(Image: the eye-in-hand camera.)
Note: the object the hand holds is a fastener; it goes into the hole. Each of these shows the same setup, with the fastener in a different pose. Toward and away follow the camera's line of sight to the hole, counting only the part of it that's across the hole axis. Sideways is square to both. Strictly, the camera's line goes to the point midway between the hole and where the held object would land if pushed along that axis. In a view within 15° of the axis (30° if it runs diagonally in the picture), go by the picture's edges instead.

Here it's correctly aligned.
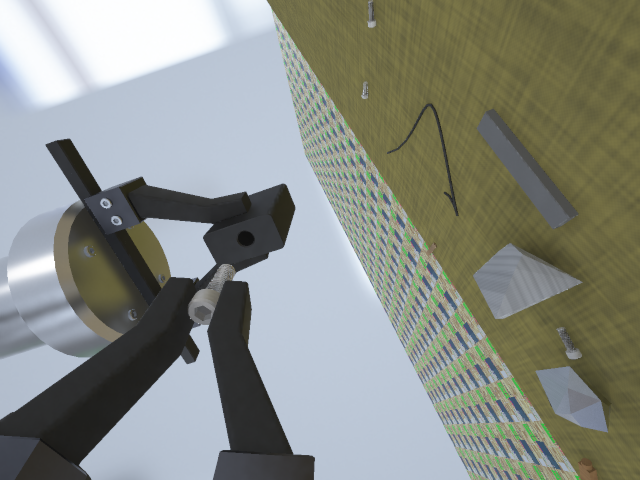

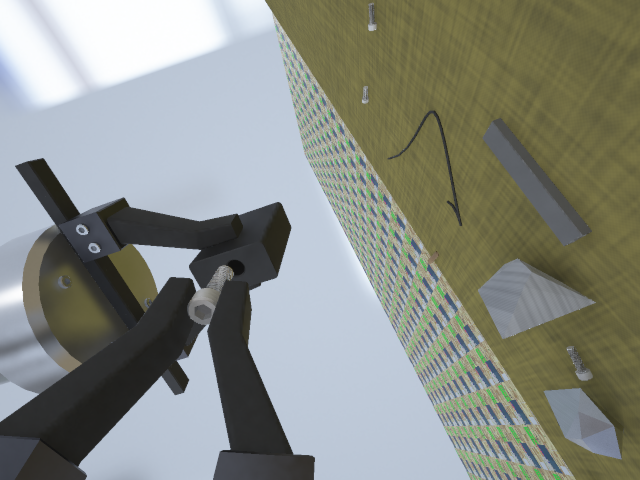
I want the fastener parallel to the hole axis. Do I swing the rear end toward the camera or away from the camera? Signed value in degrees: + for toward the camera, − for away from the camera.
-3
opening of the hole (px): (235, 268)
